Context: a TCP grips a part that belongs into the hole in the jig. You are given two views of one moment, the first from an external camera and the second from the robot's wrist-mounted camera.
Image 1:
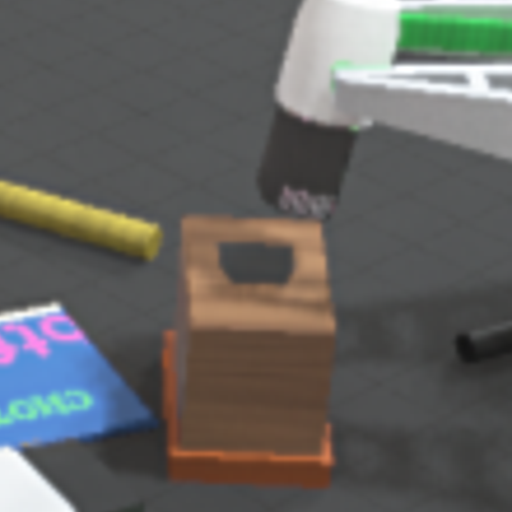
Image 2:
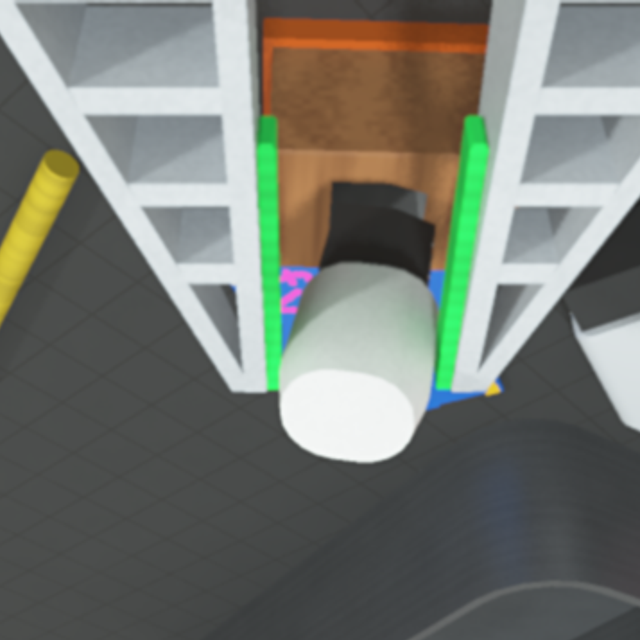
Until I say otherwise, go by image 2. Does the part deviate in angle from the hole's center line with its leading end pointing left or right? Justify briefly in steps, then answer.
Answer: Leading end at (384, 245)
30 mm back along its center line: (354, 381)
If it were straight, that would be at (393, 419)
The difference has a component of 37.0 px left
At about 8.27 px/mm, that's 37.0 / 8.27 = 4.5 mm
Its rear end leans asin(4.5 / 30) = 9° that way, so its leading end points right
Final answer: right

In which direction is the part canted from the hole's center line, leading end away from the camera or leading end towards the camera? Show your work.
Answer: If it were straight, the part would be seen about 45° from end-on
It's seen about 33° from end-on
Its rear end leans 45 - 33 = 12° towards the camera, so its leading end points away from the camera
Final answer: away

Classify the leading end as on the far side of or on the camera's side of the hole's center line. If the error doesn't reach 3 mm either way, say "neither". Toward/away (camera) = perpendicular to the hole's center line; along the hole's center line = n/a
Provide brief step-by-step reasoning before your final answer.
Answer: Image 2: leading end at (384, 245), hole at (376, 215)
Image 1: leading end at (296, 203), hole at (256, 263)
Let g be the gap along the axis, d the offset away from image 2's camera, and s the offset to the right in image 2
s ≈ 0.8 mm
In image 2 it looks 4.1 mm out along the axis: 0.68 g + 0.73 d = 4.1
In image 1 it looks 10.5 mm out along the axis: 0.87 g - 0.11 d - 0.48 s = 10.5
Solving: g = 11.8 mm, d = -5.4 mm
Final answer: camera's side

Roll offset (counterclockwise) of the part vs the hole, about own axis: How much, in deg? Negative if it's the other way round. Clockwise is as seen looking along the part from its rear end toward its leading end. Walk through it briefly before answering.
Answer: Across its leading end, its midline runs from (335, 239) to (433, 250)
Matched to the hole, that would run from (335, 238) to (433, 251)
So it's rolled about 2° counterclockwise
Final answer: +2
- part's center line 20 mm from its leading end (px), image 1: (329, 89)
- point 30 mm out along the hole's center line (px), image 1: (271, 102)
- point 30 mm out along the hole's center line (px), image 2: (384, 372)
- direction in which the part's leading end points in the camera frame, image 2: [0.17, -0.67, 0.73]
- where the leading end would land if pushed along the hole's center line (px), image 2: (380, 187)
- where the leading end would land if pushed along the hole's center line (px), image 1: (290, 265)
